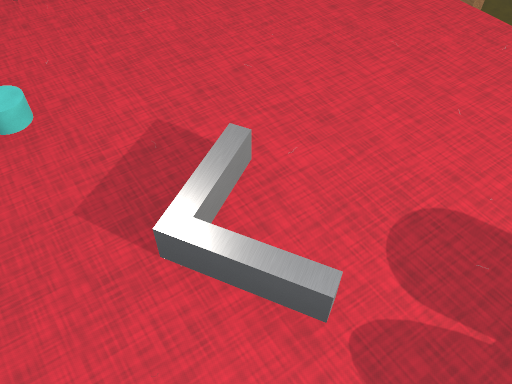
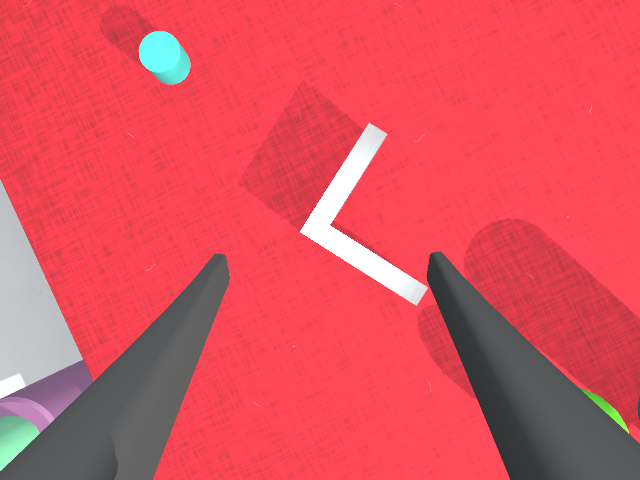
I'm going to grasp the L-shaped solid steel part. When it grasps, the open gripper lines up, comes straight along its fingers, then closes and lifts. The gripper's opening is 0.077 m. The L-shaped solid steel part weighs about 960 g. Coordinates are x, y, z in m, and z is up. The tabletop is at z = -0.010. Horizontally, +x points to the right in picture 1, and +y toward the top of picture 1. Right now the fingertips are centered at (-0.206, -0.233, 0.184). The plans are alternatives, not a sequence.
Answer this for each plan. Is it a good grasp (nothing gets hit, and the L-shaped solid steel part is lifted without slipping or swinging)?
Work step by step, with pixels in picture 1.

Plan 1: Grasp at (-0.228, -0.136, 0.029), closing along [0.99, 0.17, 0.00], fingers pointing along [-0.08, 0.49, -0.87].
Open fingertips: (118, 137) and (225, 126)
Their height above the table: 0.039 m
Way in: clear.
Between the pads: nothing. They close 0.005 m short of it.
Answer: No

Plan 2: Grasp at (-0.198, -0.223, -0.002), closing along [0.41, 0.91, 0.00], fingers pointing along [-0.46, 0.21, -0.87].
Open fingertips: (179, 305) and (235, 214)
Their height above the table: 0.008 m
Way in: clear.
The fingers overlap it by 0.032 m from their tips.
Width at the pads: 0.018 m
Once gripped, the pads press on it head-on.
Weight: about 960 g
Center of mass: (230, 224)
The pads can hold that.
Answer: Yes

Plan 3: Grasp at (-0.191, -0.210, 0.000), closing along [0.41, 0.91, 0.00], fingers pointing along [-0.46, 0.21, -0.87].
Open fingertips: (191, 285) and (244, 199)
Their height above the table: 0.010 m
Way in: clear.
The fingers overlap it by 0.030 m from their tips.
Width at the pads: 0.018 m
Once gripped, the pads press on it head-on.
Weight: about 960 g
Center of mass: (230, 224)
The pads can hold that.
Answer: Yes

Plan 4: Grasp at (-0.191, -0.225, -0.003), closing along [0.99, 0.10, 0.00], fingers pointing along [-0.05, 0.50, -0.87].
Open fingertips: (160, 265) and (277, 255)
Their height above the table: 0.007 m
Way in: a finger hits the L-shaped solid steel part at (288, 261).
Answer: No

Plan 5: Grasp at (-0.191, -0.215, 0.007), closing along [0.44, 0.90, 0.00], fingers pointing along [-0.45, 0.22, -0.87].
Open fingertips: (187, 286) and (245, 199)
Their height above the table: 0.017 m
Way in: clear.
The fingers overlap it by 0.022 m from their tips.
Width at the pads: 0.018 m
Once gripped, the pads press on it head-on.
Weight: about 960 g
Center of mass: (230, 224)
The pads can hold that.
Answer: Yes

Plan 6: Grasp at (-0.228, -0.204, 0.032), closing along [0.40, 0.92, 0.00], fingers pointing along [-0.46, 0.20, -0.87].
Open fingertips: (124, 247) and (189, 161)
Their height above the table: 0.042 m
Way in: clear.
Between the pads: nothing. They close 0.008 m short of it.
Answer: No
